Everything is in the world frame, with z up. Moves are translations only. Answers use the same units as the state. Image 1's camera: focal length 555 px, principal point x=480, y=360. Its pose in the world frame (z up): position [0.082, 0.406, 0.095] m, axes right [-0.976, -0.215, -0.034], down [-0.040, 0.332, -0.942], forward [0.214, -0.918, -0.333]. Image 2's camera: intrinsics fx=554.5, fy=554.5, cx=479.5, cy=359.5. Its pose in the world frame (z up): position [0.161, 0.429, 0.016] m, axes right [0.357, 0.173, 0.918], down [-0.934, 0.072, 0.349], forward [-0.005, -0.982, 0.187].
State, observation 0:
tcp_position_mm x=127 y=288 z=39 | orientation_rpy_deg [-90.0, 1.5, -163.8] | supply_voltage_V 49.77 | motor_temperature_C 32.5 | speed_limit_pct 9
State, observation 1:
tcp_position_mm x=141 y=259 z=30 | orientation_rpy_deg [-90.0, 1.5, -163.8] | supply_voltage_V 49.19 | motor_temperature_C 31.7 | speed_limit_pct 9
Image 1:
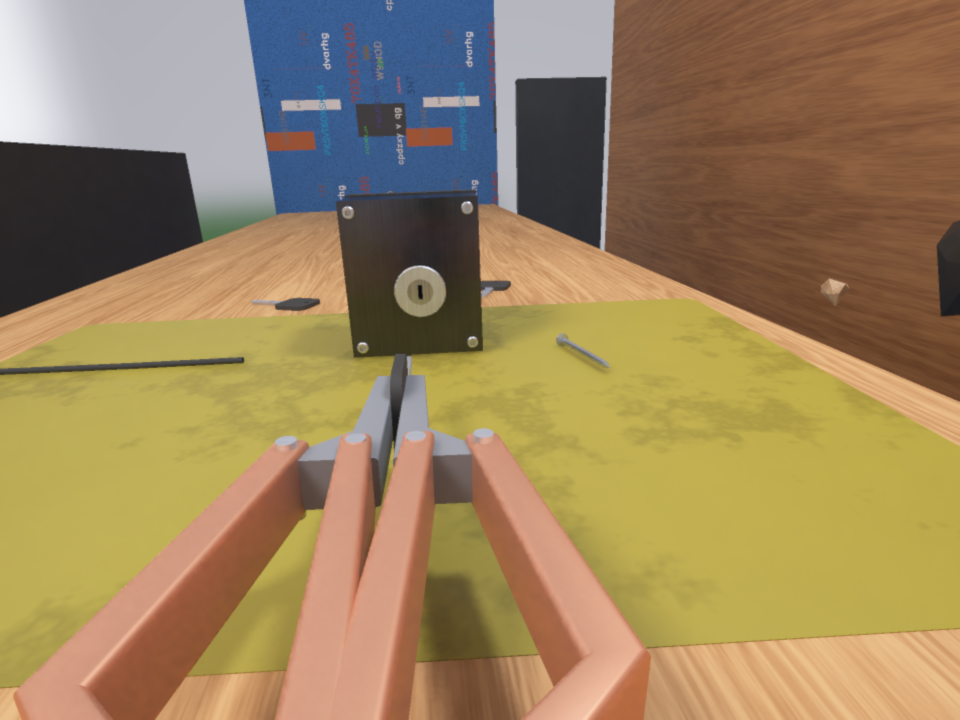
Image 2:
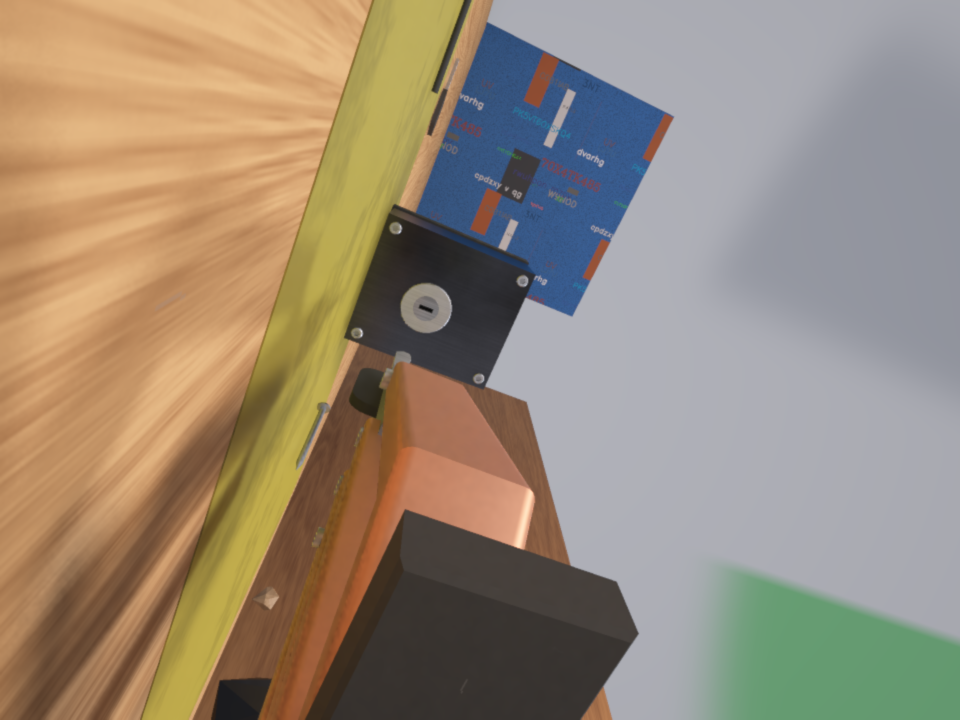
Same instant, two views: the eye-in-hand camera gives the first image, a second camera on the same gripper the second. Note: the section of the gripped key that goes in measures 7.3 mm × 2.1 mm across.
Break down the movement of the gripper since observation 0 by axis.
x=14 y=-29 z=-9
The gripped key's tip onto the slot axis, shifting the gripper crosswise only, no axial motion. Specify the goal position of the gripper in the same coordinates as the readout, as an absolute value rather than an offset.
x=139 y=259 z=36
